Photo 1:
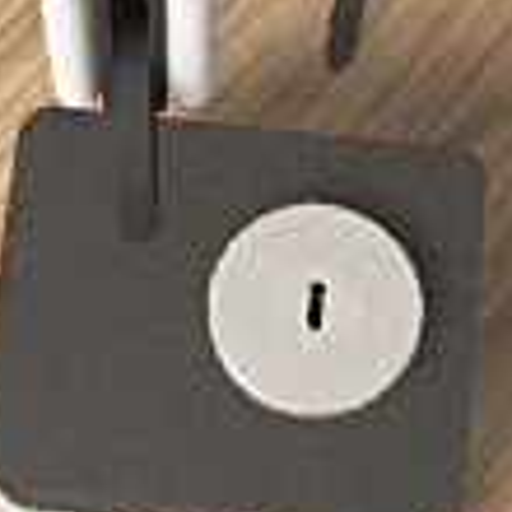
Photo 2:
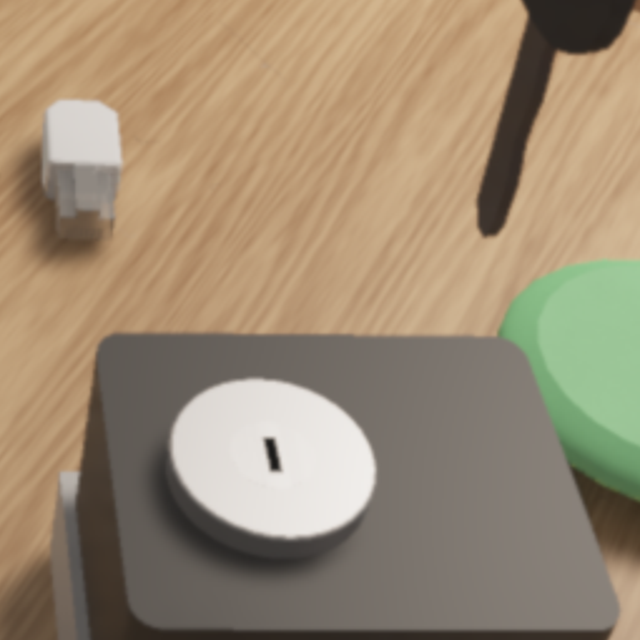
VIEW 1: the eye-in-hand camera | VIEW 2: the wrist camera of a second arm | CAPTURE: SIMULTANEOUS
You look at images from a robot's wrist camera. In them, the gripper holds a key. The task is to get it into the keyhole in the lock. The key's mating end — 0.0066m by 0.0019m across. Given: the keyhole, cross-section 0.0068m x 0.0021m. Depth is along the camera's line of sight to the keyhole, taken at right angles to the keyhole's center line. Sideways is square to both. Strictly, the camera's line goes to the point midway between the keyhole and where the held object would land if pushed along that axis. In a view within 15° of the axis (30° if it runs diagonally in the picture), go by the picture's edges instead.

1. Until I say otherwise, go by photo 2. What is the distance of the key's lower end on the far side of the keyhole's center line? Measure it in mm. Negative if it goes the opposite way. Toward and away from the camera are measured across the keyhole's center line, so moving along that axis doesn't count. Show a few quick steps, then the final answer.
Photo 2: tip at [486, 232], keyhole at [272, 454]
Photo 1: tip at [152, 209], keyhole at [315, 305]
Let g be the gap along the axis, d the offset away from photo 2's camera, and s the offset to the right in photo 2
s ≈ 19.9 mm
In photo 2 it looks 35.6 mm out along the axis: 0.67 g + 0.74 d - 0.04 s = 35.6
In photo 1 it looks 5.6 mm out along the axis: 0.22 g - 0.95 d + 0.22 s = 5.6
Solving: g = 44.4 mm, d = 9.0 mm
Answer: 9.0
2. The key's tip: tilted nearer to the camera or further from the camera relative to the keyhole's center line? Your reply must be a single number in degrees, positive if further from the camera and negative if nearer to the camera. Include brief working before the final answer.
If it were straight, the key would be seen about 50° from end-on
It's seen about 51° from end-on
Its upper end leans 51 - 50 = 1° further from the camera, so its tip points nearer to the camera
Answer: -1
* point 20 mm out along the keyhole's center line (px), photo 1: [324, 273]
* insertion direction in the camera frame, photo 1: [0.01, 0.28, 0.96]
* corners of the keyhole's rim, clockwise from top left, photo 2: [261, 436], [275, 437], [283, 472], [269, 472]
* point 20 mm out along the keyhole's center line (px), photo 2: [295, 360]
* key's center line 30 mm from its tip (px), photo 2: [539, 50]
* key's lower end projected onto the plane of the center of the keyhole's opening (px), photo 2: [417, 453]
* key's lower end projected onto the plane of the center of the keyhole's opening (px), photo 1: [162, 292]
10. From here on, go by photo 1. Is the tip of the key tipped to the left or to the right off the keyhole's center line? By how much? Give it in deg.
0°
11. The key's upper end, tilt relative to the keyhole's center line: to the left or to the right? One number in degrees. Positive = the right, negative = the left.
0
